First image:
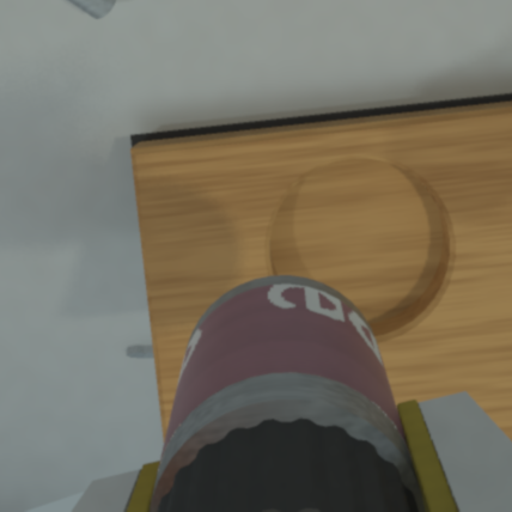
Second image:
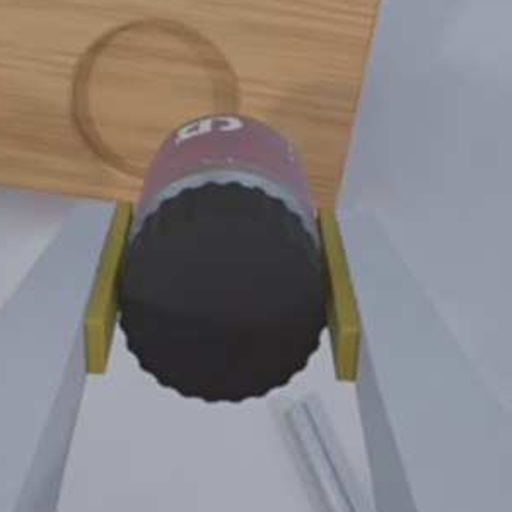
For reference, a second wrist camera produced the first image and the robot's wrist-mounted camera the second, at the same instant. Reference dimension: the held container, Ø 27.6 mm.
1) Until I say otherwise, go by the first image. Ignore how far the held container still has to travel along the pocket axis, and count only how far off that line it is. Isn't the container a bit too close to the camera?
No

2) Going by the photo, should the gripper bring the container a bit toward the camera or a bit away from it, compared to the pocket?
A bit toward the camera, 0.9 mm.

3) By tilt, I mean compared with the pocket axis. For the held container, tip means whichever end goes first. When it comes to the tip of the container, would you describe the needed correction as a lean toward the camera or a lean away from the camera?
Away

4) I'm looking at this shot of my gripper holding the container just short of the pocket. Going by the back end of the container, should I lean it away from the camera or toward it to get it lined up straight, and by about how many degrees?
Toward the camera, 4.4°
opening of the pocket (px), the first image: (360, 249)
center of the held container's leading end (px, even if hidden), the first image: (282, 362)
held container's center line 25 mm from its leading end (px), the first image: (285, 480)
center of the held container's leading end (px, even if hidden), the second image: (225, 187)
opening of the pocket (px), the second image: (154, 105)
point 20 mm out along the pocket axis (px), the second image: (145, 137)
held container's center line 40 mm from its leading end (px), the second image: (222, 288)
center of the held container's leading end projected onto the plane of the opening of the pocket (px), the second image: (228, 107)
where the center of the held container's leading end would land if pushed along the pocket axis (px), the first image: (282, 268)
